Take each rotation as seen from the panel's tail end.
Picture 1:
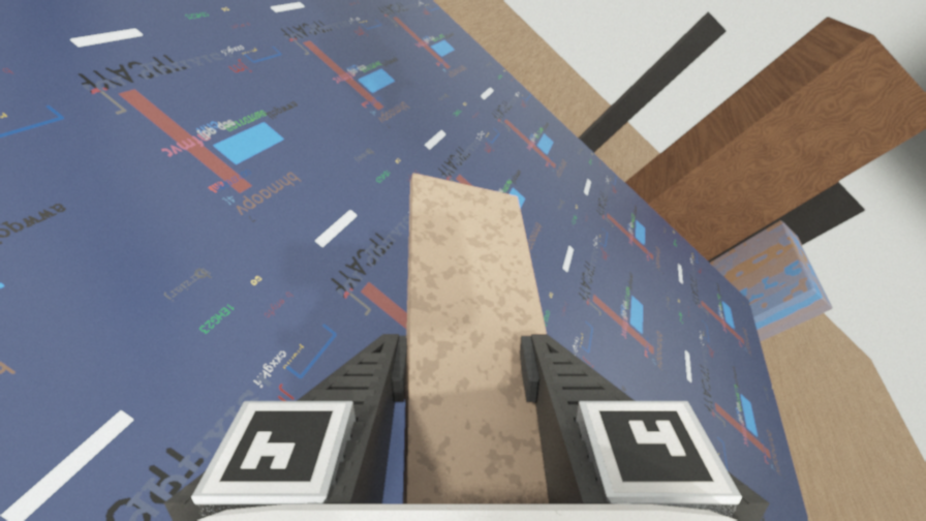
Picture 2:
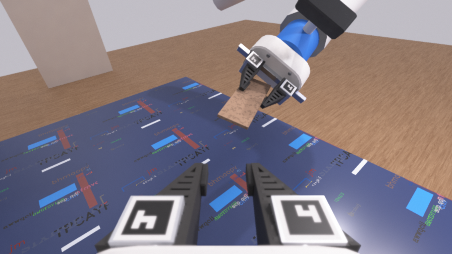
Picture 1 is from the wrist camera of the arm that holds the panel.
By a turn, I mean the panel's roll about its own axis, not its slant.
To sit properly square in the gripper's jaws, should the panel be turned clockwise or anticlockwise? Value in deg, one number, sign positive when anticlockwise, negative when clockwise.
18
